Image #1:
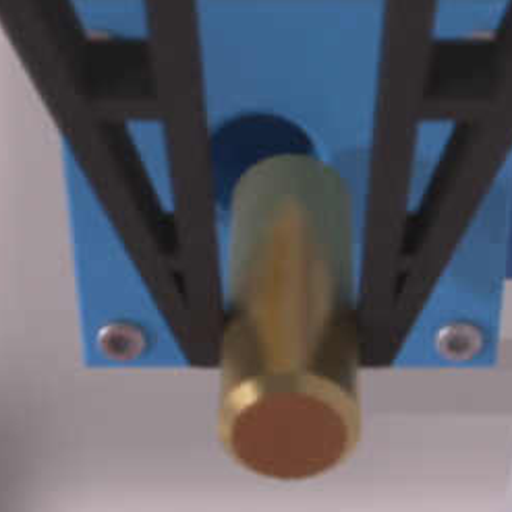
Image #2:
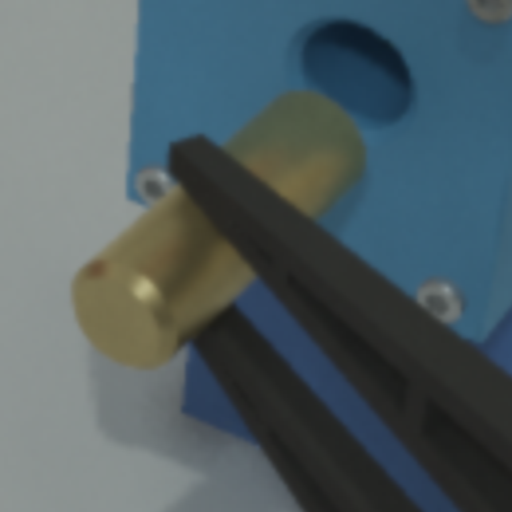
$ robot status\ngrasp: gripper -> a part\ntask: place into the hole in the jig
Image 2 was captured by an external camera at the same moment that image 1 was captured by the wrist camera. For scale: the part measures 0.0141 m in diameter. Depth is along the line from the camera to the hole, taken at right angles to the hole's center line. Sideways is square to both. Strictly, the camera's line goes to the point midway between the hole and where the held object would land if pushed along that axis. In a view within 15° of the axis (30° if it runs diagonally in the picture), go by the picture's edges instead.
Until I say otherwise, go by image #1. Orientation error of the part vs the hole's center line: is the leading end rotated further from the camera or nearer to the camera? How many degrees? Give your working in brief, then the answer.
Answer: Leading end at [291, 200]
30 mm back along its center line: [289, 356]
If it were straight, that would be at [291, 343]
The difference has a component of 12.8 px further from the camera
At about 7.93 px/mm, that's 12.8 / 7.93 = 1.6 mm
Its tail end leans asin(1.6 / 30) = 3° that way, so its leading end points nearer to the camera
Answer: 3° nearer
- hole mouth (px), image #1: [260, 173]
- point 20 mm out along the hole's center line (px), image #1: [257, 258]
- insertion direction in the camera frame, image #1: [0.00, -0.61, 0.80]
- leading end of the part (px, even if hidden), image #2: [320, 137]
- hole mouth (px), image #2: [350, 82]
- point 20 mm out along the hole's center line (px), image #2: [268, 167]
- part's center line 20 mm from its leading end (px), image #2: [228, 220]
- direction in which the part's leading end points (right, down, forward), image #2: [0.64, -0.52, 0.57]
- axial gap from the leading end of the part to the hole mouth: 6.9 mm
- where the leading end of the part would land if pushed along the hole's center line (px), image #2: [347, 108]
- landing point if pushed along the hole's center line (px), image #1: [291, 172]
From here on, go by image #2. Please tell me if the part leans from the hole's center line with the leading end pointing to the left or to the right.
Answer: right
